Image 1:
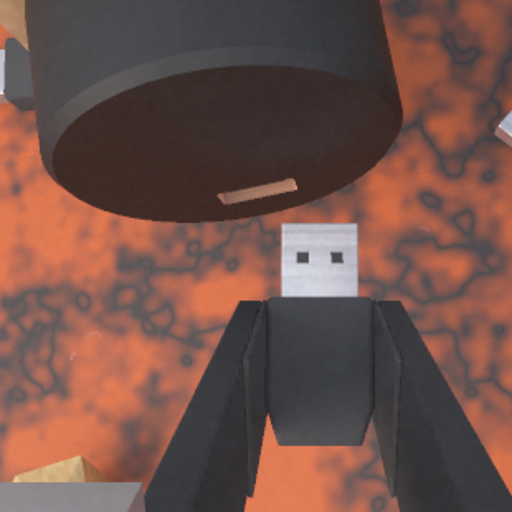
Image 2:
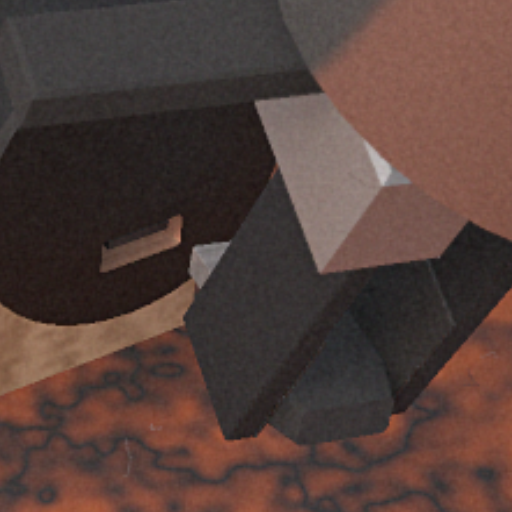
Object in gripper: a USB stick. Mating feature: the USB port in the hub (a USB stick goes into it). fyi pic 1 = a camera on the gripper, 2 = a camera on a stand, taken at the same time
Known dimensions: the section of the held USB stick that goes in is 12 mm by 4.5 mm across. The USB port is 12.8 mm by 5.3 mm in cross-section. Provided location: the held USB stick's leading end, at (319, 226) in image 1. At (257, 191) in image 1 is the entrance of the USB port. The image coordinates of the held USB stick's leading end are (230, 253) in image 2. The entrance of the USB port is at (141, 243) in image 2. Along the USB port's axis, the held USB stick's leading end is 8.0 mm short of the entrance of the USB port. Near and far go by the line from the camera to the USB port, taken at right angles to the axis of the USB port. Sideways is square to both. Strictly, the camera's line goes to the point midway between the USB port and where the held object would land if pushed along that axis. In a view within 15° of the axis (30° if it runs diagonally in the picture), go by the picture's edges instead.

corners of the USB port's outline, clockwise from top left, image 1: (216, 194), (293, 178), (297, 189), (224, 204)
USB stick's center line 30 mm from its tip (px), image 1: (319, 415)
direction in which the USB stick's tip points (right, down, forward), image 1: [0.00, -0.99, 0.12]
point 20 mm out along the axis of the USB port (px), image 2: (225, 329)
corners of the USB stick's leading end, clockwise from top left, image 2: (192, 245), (273, 234), (268, 260), (187, 271)
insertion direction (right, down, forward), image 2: [-0.46, -0.49, 0.74]
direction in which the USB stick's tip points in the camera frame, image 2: [-0.29, -0.53, 0.79]
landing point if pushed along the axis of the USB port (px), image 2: (197, 220)
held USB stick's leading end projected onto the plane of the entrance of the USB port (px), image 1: (311, 179)
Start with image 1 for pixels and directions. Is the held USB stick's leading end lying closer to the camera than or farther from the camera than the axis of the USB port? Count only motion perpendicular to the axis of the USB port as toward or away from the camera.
closer
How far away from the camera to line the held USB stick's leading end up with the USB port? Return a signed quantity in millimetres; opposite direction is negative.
+1.4
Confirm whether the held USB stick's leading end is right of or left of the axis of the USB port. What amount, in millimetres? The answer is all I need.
right, 8.9 mm
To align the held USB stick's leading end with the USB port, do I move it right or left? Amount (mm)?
left, 8.9 mm
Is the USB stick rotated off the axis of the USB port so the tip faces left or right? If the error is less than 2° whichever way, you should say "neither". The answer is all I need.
right
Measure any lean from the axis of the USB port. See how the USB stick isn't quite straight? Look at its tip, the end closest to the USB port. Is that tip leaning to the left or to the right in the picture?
Right
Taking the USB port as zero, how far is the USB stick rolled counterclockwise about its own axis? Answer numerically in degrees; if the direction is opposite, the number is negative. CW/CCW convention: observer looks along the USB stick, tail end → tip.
-6
